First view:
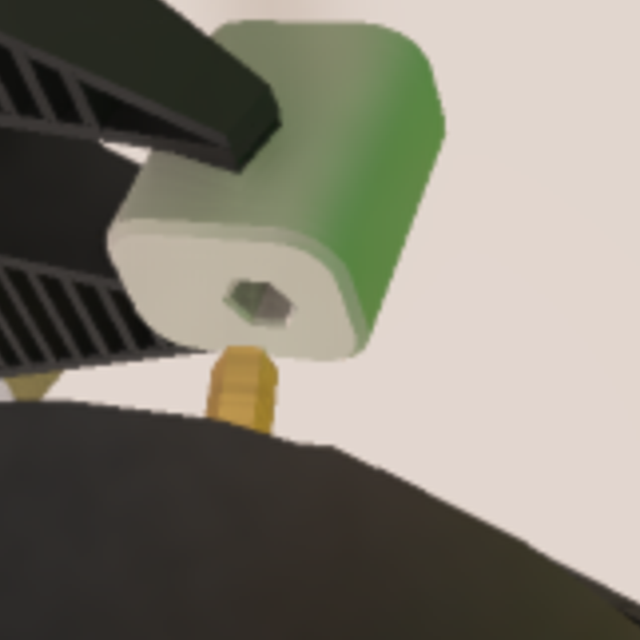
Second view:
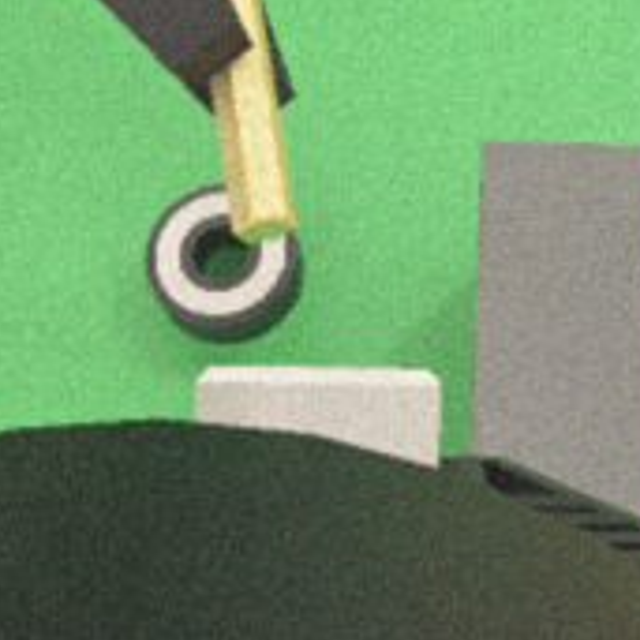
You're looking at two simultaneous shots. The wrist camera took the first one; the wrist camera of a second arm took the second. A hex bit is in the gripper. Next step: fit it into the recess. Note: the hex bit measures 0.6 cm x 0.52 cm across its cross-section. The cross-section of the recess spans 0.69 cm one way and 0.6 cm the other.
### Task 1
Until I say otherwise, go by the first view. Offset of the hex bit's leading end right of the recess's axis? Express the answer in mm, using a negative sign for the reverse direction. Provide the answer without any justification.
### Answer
1.0
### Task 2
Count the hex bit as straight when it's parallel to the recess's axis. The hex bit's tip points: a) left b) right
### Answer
a
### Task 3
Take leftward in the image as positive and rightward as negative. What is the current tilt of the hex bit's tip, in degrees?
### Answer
10°
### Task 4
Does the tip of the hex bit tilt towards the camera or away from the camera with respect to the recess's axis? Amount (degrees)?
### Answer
19 deg away
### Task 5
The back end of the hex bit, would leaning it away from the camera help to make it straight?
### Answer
Yes
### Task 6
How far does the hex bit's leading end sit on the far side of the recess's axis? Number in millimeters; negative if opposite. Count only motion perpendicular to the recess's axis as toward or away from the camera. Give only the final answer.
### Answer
-8.3
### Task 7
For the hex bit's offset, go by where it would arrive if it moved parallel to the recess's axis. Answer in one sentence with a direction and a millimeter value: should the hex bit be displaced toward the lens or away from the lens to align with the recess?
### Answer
It should be displaced 8.3 mm away from the lens.
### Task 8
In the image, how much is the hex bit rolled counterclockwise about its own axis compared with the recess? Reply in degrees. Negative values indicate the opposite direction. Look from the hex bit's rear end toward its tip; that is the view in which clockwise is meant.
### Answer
-13
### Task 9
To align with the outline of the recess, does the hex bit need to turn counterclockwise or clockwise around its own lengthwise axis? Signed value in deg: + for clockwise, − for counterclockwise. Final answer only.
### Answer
-13
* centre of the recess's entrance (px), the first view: (260, 304)
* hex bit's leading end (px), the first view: (245, 366)
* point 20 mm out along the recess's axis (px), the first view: (190, 470)
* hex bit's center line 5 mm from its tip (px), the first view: (241, 402)
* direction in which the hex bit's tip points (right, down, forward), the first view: [0.05, -0.72, 0.69]
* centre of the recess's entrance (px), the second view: (332, 368)
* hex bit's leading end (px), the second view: (265, 231)
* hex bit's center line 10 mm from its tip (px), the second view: (250, 135)
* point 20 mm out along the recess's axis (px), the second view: (337, 143)
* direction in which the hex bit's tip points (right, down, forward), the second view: [0.17, 0.97, -0.20]
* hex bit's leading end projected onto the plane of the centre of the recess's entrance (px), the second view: (262, 367)
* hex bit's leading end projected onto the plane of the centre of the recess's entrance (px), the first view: (288, 263)
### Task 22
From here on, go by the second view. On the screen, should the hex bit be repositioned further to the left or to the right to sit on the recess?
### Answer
It should be repositioned further to the right.
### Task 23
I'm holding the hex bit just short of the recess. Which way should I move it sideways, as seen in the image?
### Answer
Right.
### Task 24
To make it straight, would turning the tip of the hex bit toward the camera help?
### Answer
No
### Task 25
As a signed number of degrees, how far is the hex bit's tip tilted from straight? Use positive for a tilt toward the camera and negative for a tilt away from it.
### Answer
+19°
